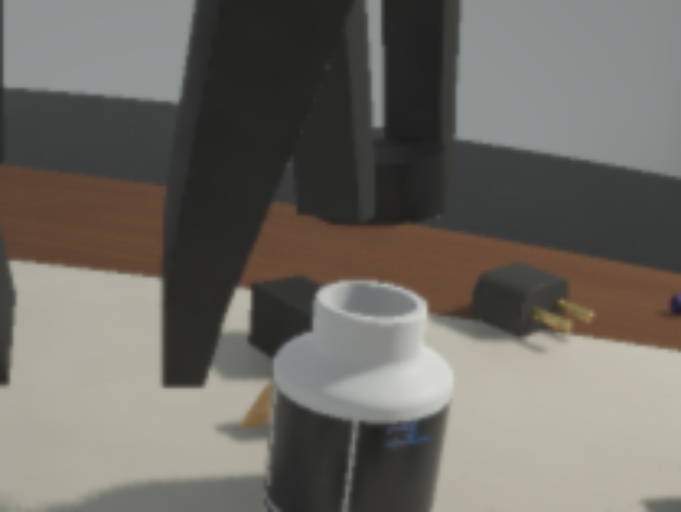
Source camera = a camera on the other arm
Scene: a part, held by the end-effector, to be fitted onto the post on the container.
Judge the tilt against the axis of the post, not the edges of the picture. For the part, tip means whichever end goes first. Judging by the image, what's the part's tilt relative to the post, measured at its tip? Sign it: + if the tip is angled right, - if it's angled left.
9°
